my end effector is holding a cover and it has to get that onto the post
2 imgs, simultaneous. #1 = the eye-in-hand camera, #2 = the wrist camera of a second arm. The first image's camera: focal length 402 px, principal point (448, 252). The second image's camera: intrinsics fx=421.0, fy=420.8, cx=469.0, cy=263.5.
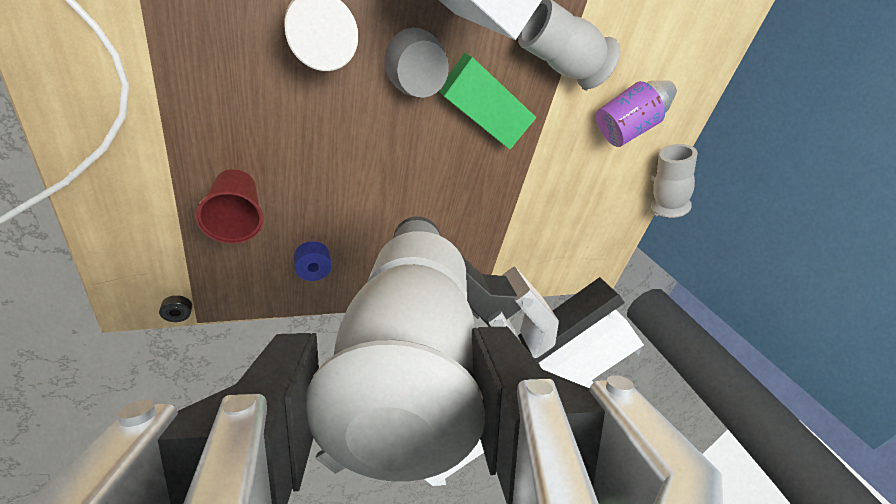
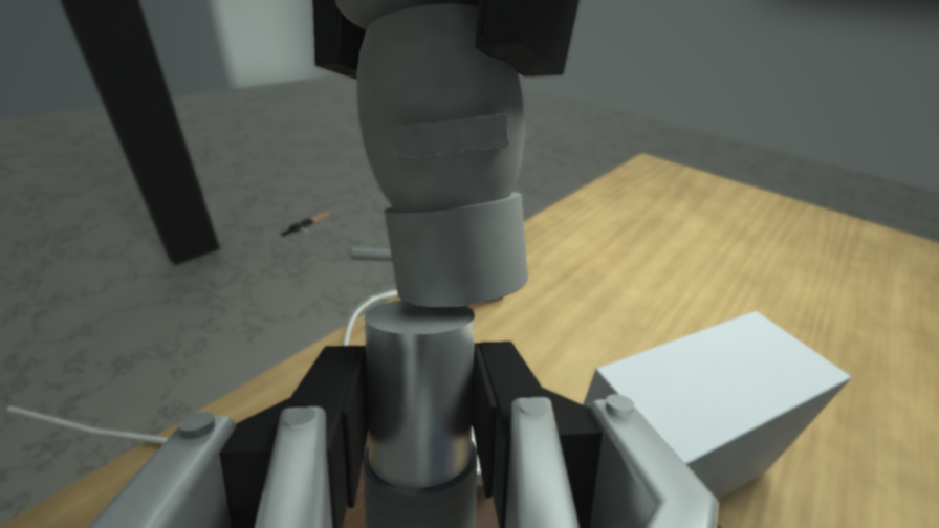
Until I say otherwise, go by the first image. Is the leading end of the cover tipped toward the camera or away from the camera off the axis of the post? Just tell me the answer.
Toward
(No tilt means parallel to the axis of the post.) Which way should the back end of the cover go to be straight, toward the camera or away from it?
Toward the camera, by 5.7°.
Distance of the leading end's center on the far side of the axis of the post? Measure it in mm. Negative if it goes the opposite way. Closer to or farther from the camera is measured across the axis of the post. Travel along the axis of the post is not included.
-15.6
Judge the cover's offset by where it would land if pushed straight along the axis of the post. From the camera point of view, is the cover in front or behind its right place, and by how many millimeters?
In front, 15.6 mm
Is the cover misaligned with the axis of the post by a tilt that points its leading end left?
No
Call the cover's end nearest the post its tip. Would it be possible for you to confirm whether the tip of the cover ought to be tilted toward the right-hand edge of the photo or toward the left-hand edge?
It ought to be tilted toward the left-hand edge.
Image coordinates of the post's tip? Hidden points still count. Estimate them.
(417, 306)
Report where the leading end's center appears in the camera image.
(420, 273)
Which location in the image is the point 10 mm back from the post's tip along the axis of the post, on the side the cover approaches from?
(418, 319)
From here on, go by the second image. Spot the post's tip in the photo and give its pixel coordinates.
(420, 314)
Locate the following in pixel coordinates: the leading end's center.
(462, 284)
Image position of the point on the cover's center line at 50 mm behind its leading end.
(436, 72)
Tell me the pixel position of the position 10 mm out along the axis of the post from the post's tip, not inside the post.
(420, 271)
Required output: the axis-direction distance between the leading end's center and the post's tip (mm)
3.8 mm
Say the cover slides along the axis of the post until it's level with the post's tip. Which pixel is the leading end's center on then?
(462, 298)
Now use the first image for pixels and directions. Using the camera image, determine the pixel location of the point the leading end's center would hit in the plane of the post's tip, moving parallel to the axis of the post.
(420, 269)
